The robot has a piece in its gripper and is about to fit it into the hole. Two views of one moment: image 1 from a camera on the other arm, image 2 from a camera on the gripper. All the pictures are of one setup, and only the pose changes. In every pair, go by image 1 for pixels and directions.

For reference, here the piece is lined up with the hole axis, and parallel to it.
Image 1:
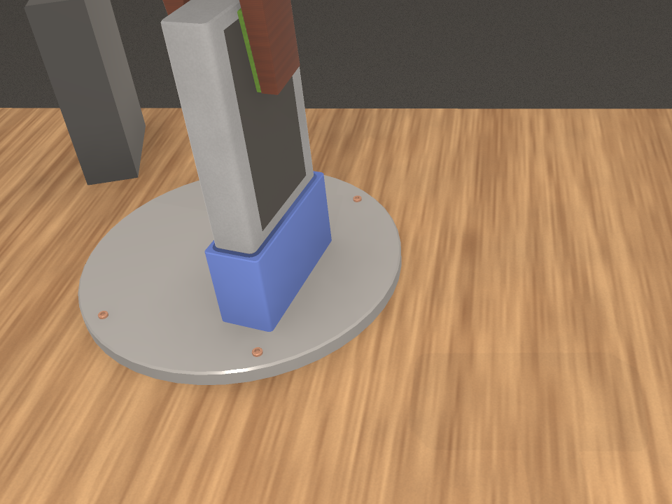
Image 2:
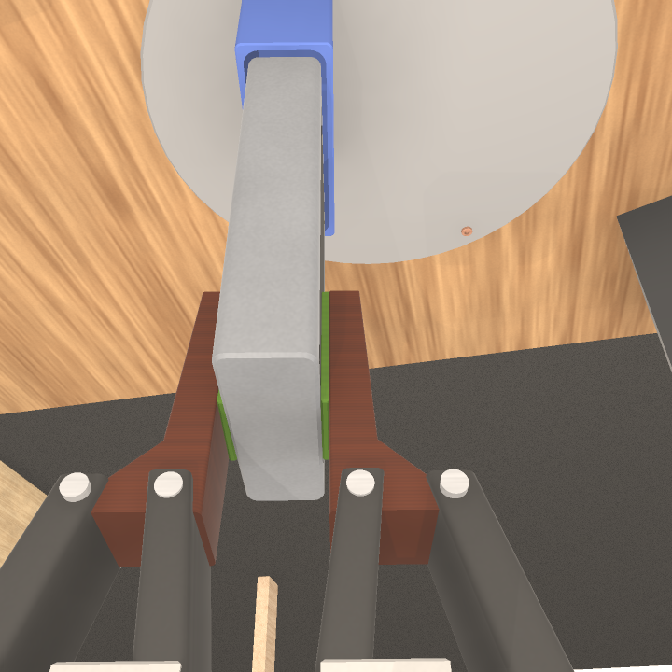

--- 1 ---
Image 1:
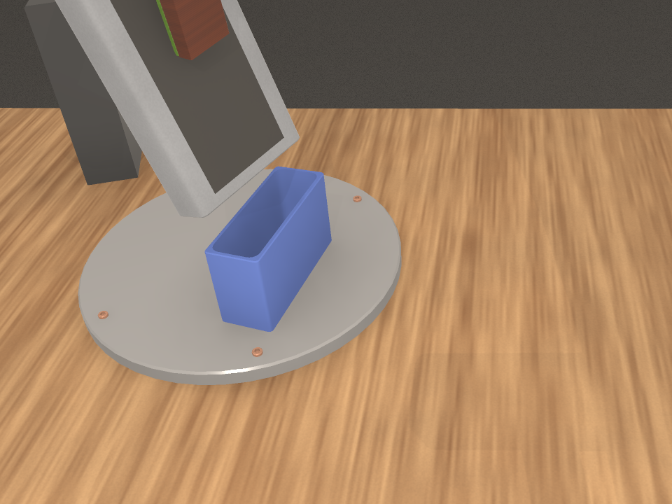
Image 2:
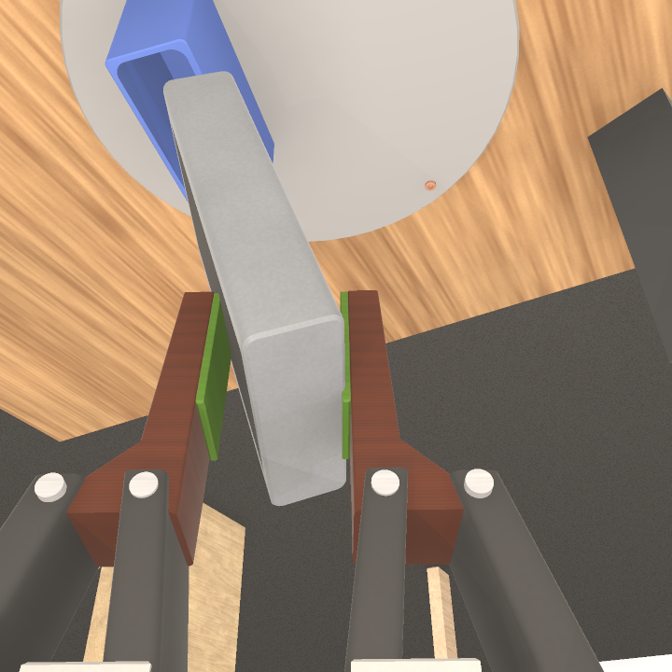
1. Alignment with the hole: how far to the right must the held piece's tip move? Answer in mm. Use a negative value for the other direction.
7.2

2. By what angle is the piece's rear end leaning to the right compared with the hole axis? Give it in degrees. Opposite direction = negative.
-15

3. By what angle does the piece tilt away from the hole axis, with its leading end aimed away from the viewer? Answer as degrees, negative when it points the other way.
-10

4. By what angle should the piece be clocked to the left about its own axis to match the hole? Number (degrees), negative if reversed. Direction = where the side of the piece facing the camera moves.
-15

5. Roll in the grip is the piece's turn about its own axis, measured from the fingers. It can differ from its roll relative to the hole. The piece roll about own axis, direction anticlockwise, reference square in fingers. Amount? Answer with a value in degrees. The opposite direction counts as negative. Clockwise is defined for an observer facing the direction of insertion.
1

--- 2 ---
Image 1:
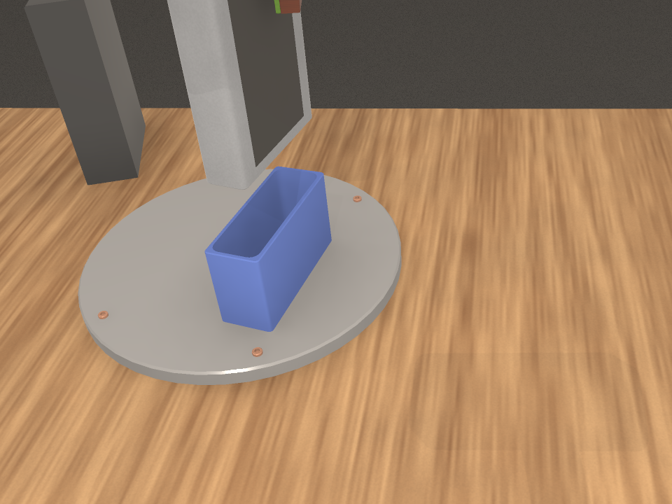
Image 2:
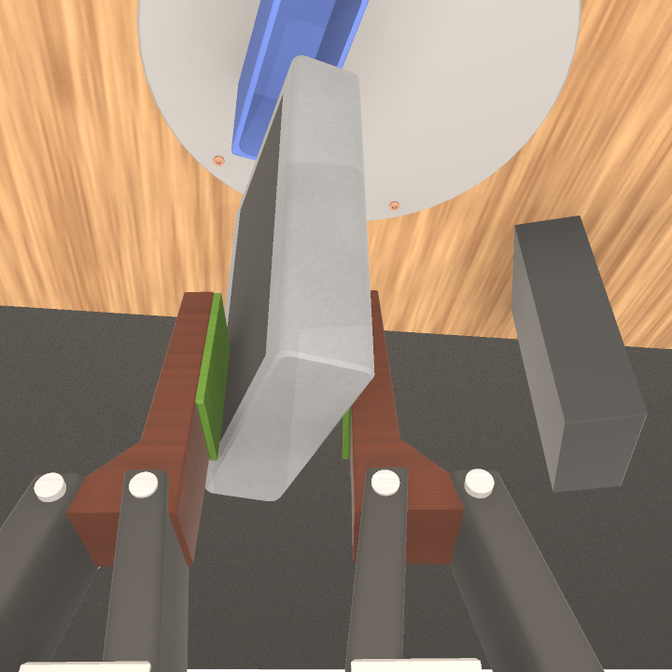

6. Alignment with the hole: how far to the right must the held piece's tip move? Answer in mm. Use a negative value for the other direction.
-2.4

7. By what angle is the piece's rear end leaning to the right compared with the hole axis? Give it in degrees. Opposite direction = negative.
1

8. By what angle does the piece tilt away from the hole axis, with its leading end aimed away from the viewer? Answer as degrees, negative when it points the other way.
1

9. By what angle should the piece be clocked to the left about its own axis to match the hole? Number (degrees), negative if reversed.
-2

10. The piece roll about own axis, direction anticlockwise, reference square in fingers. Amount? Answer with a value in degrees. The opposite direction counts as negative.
-21

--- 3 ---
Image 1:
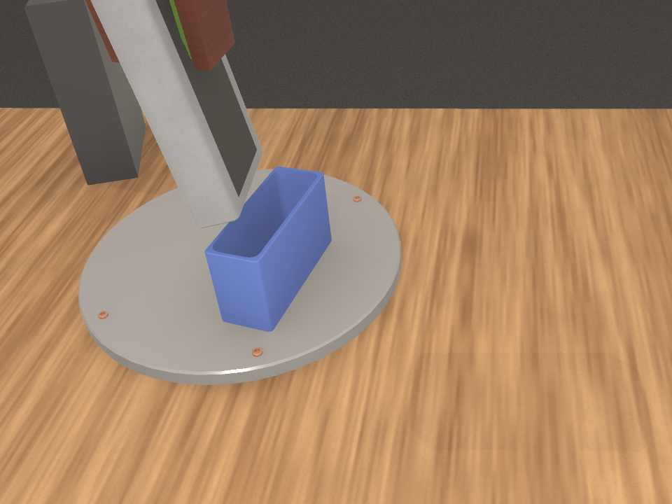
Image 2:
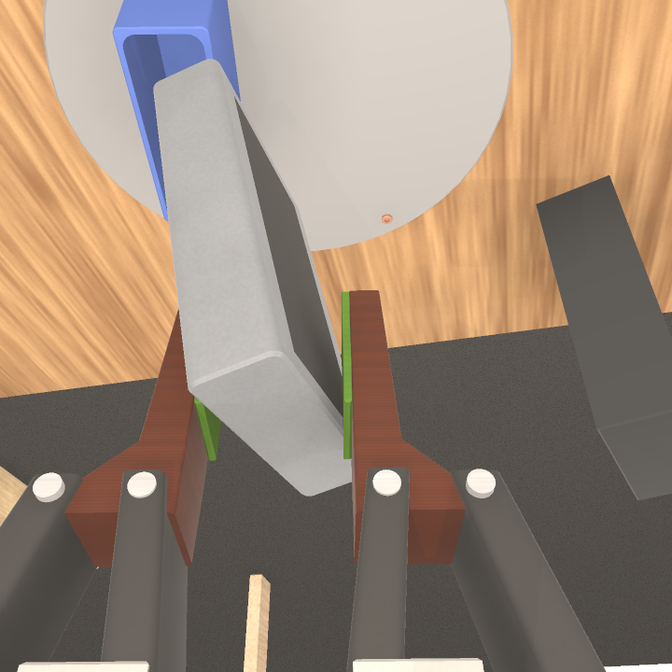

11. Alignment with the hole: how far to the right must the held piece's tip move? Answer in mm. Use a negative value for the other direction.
11.9

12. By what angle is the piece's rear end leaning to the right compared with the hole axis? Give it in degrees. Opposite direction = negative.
-10

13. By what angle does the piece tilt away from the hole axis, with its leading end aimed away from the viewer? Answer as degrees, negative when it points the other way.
-7

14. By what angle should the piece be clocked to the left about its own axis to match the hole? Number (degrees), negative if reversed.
18

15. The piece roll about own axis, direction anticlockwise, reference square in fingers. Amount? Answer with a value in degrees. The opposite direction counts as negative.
18

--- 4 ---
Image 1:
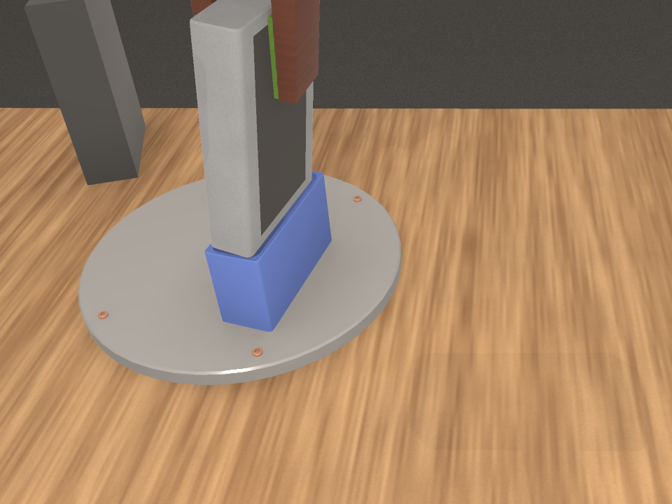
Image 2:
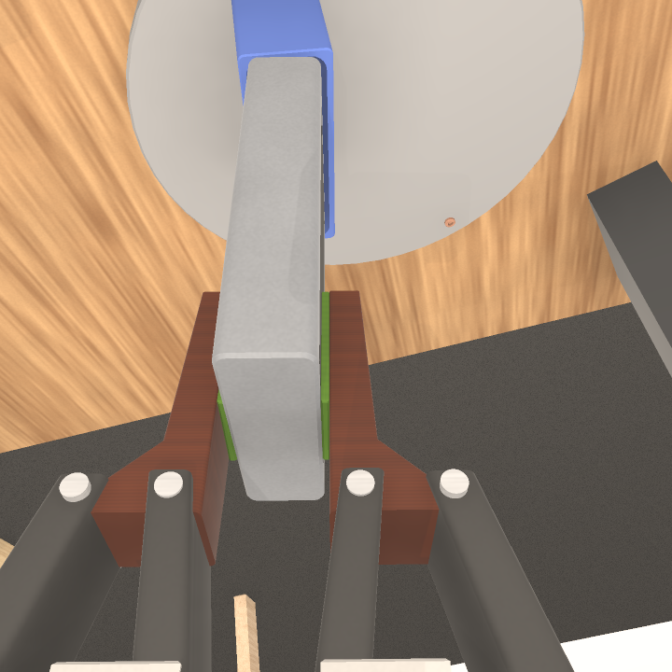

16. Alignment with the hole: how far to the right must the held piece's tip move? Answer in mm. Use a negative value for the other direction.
1.3

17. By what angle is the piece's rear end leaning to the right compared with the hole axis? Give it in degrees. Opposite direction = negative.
7

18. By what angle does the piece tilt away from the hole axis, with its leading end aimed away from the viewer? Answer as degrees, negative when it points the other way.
4

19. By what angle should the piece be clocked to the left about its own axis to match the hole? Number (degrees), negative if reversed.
0

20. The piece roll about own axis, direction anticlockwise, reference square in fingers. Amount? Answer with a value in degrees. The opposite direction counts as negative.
0
